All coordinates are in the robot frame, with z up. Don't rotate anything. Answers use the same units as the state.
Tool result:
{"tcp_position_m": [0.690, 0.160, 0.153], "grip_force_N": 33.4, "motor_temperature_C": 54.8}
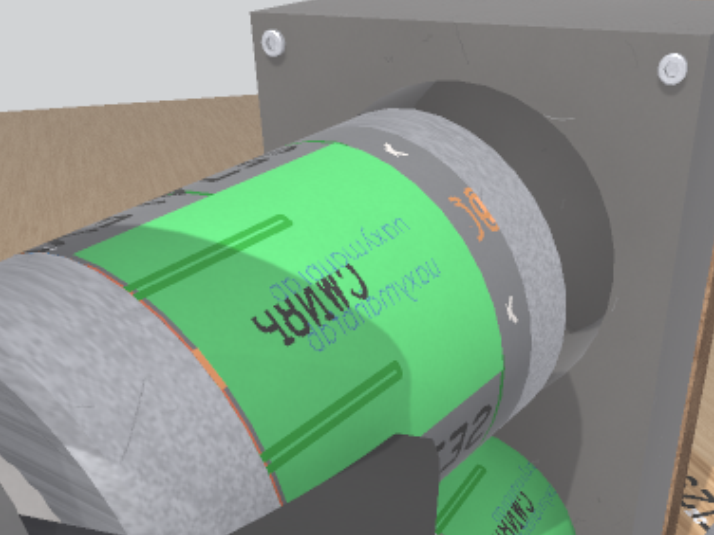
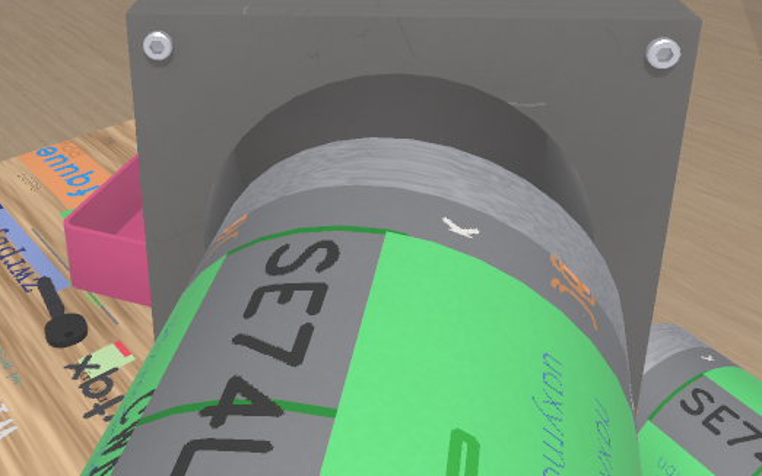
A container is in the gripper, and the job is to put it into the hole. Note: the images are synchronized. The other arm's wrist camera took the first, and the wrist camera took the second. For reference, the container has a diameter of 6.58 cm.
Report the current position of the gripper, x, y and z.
[0.690, 0.160, 0.153]
